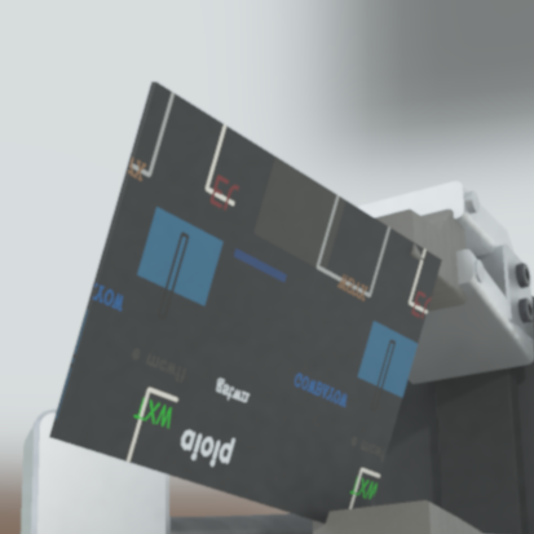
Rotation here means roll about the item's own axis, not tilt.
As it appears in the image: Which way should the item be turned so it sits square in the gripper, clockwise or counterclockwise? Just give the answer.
counterclockwise
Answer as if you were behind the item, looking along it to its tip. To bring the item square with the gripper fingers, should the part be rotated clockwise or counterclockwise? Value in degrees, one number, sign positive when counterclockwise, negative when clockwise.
-21
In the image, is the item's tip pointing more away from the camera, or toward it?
toward
